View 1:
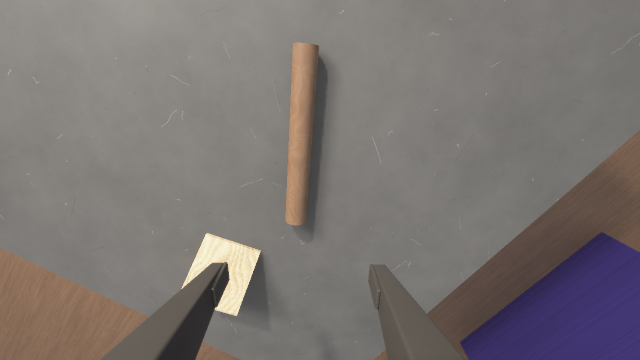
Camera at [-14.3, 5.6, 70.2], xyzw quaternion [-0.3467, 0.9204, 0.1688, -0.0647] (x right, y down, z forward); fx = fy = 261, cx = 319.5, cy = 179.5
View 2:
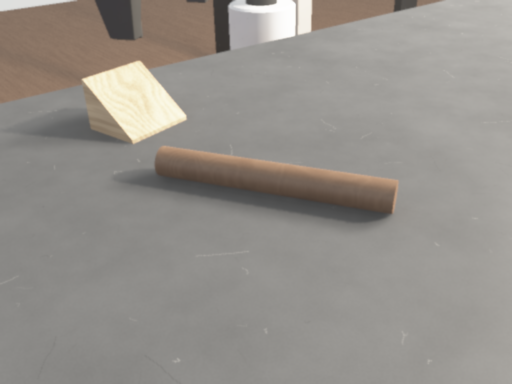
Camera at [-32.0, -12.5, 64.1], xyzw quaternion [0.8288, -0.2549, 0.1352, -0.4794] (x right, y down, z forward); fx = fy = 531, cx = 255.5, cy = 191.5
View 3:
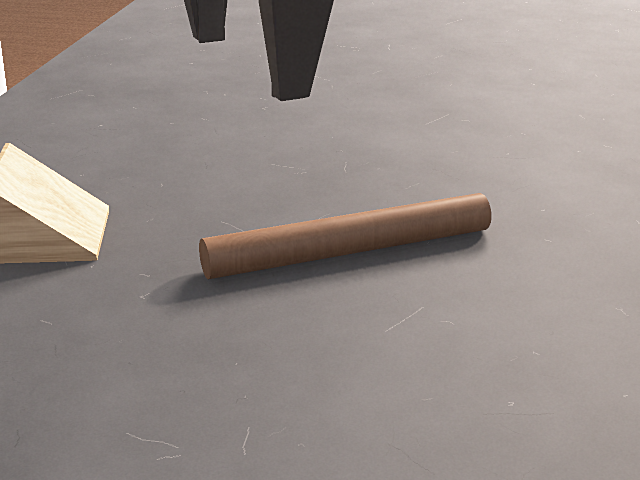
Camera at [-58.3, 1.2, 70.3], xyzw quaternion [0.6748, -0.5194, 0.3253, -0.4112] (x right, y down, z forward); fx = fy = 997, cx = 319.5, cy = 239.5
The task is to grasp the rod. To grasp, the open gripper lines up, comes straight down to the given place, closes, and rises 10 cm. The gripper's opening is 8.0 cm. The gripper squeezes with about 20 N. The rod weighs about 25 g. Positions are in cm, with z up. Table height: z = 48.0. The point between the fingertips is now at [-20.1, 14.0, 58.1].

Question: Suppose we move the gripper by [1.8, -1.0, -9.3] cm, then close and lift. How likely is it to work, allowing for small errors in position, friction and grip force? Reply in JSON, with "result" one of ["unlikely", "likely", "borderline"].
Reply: {"result": "likely"}

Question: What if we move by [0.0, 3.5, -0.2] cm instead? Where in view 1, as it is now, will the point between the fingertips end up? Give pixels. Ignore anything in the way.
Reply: [262, 304]

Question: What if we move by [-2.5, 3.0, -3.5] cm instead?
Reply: [301, 282]
